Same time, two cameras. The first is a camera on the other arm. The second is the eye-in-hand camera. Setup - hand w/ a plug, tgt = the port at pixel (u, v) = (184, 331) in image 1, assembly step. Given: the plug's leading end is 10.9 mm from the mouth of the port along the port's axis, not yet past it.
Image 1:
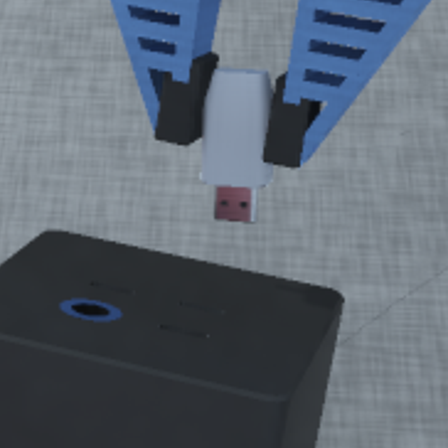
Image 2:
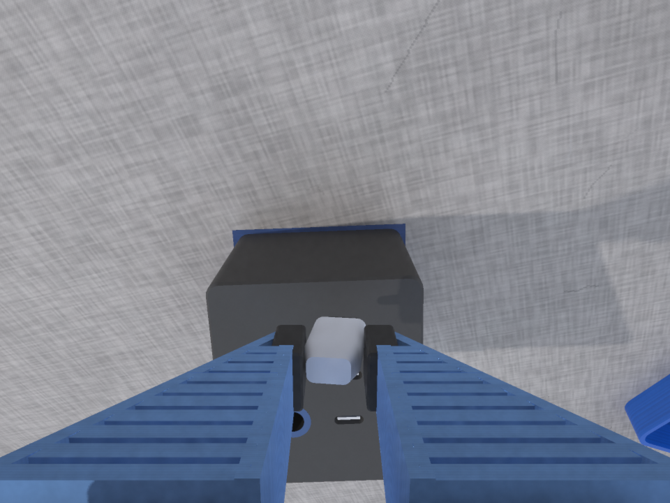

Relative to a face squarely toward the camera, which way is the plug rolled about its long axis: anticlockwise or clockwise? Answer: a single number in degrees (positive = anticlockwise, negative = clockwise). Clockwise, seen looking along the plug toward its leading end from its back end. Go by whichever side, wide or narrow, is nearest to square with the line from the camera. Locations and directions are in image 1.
-13
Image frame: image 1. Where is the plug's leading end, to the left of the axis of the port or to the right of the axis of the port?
right
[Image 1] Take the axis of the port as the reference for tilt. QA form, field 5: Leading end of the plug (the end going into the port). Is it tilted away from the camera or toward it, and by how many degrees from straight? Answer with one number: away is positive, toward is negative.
-3°
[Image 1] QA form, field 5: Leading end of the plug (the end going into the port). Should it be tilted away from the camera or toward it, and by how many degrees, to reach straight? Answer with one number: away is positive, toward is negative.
3°
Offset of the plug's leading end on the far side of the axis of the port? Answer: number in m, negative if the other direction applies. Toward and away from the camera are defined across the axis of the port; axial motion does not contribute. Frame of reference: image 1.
+0.0357
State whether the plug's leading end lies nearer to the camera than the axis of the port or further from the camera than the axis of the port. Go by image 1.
further
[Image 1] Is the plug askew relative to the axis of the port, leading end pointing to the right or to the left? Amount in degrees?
right, 7°
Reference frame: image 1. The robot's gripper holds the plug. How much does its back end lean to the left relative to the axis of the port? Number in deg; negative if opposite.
+7
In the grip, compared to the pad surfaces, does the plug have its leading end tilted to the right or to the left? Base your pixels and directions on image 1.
right
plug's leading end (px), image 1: [234, 220]
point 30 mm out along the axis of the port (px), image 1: [212, 159]
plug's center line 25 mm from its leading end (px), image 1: [240, 85]
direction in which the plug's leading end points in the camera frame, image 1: [-0.01, 0.97, 0.26]
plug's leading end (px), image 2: [343, 321]
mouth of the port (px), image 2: [348, 419]
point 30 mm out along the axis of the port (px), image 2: [352, 491]
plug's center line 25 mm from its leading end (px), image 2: [330, 365]
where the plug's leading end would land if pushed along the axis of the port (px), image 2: [343, 305]
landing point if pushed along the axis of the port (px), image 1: [225, 276]
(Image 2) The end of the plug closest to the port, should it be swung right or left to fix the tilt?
It should be swung left.
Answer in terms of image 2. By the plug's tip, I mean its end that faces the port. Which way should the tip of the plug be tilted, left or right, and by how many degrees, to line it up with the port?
Left, 8 degrees
